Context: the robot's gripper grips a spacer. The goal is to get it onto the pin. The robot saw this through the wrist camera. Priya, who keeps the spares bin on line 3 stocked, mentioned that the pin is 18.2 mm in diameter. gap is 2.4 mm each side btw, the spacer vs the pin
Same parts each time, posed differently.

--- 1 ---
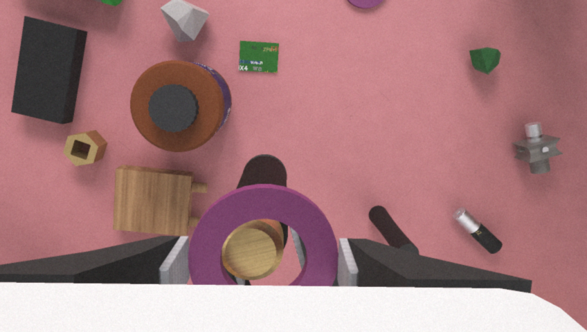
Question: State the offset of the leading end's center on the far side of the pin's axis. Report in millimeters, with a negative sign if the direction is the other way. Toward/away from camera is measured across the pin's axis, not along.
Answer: -1.0

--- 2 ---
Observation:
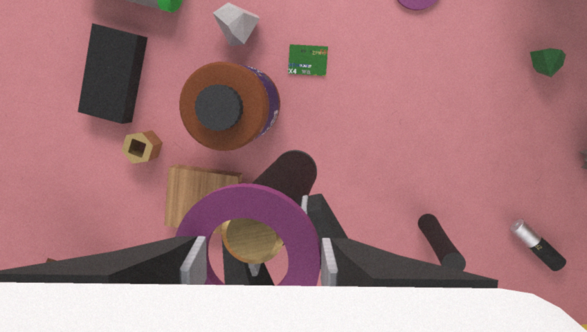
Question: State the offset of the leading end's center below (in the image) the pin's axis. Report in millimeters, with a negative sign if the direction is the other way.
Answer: +4.4

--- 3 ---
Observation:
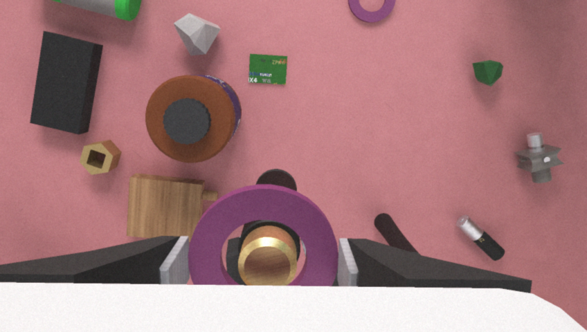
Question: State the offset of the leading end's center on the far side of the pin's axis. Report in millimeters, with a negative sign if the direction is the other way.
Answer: -9.5

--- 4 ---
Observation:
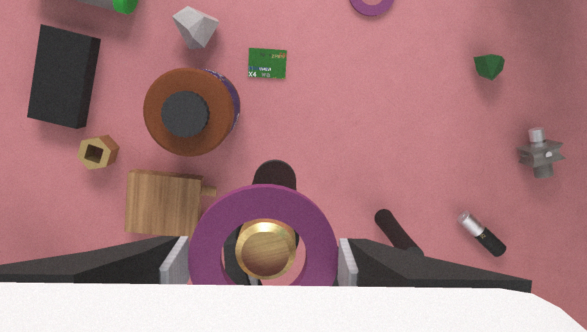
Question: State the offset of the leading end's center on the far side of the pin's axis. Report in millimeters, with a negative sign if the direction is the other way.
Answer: -3.8

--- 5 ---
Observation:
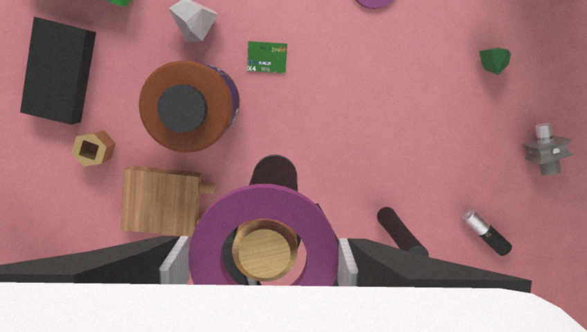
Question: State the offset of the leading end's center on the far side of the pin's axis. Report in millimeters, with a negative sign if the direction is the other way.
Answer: 0.0

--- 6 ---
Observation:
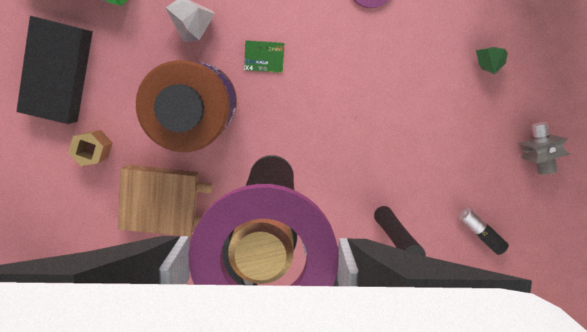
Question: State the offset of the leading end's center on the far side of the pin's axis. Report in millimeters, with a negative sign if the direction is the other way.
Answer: -0.9

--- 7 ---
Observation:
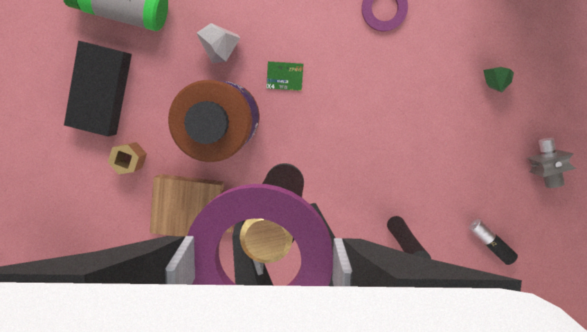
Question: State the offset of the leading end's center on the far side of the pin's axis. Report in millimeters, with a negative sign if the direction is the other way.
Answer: -6.3

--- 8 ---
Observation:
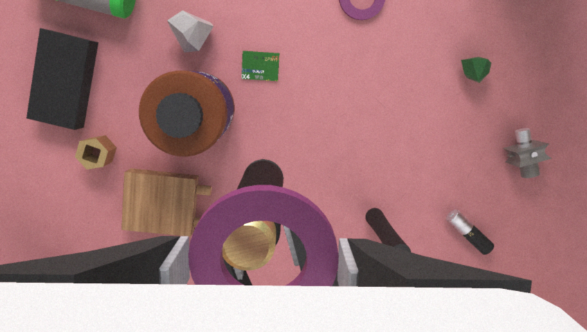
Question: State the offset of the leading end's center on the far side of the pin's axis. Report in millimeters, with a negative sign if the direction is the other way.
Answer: -6.9
